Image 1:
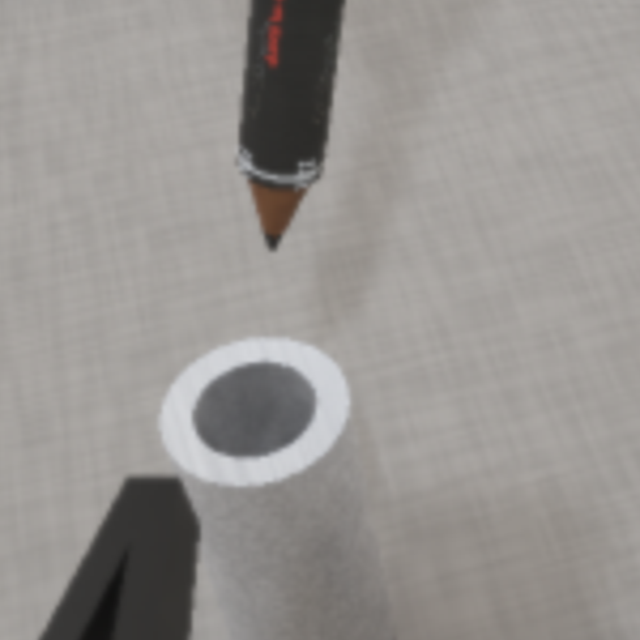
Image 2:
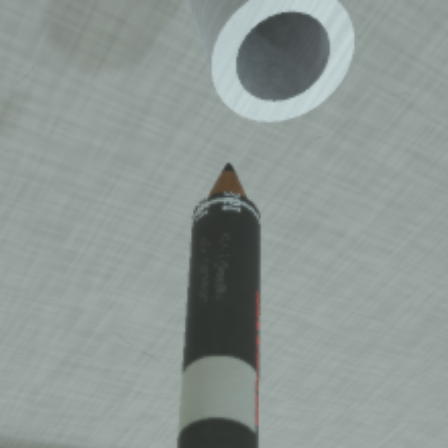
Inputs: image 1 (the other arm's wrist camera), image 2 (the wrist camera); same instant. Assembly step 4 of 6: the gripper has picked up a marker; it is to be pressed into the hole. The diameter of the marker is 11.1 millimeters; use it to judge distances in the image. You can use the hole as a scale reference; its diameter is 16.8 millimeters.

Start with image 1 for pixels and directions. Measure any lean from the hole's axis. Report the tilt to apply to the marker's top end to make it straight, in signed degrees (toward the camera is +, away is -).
+3°
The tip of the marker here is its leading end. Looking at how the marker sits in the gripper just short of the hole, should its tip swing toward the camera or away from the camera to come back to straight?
Its tip should swing 3° away from the camera.
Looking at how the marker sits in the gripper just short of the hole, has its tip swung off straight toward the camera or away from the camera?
Its tip has swung 3° toward the camera.
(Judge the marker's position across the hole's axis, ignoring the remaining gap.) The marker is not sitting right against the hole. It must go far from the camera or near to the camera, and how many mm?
Near to the camera, by 12.8 mm.
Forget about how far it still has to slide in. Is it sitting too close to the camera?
No
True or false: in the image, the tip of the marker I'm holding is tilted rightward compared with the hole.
False
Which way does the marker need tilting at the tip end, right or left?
Right
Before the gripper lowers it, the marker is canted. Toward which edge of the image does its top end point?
Right
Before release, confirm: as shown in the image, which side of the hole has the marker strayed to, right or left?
Right
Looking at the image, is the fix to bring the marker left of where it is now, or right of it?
The fix is to bring it left.
